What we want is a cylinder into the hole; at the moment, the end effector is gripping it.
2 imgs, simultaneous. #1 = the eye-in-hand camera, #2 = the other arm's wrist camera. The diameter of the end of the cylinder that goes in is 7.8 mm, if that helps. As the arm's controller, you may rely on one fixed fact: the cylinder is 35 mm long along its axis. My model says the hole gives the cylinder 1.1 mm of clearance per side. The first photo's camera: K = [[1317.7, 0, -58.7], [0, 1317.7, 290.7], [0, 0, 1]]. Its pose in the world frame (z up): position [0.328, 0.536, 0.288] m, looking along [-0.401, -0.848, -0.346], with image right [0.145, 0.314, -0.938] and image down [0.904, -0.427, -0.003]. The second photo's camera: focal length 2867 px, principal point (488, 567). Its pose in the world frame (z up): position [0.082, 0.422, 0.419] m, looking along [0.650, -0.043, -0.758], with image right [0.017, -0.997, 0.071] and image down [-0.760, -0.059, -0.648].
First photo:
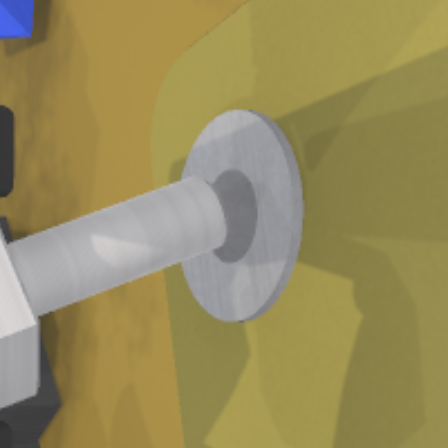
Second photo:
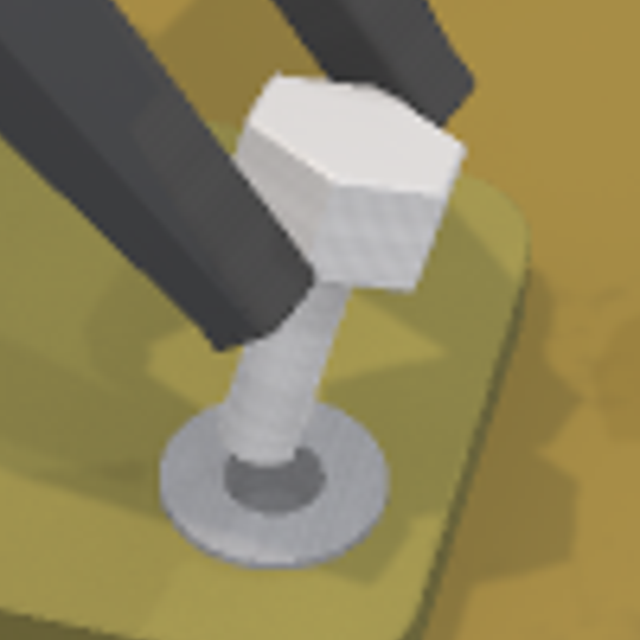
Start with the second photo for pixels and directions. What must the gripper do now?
Swing the cylinder's rear end 15° left and 15° to the near side, pivoting on its tip. Move the cylinder 2.1 mm right. Then push it straight in.
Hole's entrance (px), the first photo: (230, 216)
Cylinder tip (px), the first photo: (213, 208)
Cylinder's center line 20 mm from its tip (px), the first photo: (38, 274)
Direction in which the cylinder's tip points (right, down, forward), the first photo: [0.91, -0.34, 0.22]
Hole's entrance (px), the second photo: (274, 476)
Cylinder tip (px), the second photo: (253, 448)
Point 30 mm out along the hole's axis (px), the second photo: (279, 251)
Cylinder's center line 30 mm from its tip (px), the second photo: (342, 182)
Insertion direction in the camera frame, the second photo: [-0.07, 0.65, 0.76]
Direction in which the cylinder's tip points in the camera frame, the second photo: [-0.31, 0.79, 0.53]
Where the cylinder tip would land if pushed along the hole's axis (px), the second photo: (252, 472)
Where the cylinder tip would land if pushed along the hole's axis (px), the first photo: (241, 209)
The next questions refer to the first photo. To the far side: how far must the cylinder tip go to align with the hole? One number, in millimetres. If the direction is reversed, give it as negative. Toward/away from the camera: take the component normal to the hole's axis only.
2.0
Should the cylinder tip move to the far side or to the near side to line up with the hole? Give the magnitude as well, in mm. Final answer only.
Far side, 2.0 mm
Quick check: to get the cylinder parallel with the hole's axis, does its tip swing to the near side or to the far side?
Far side
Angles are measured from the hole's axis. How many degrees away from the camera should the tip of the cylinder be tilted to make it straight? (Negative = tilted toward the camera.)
5°
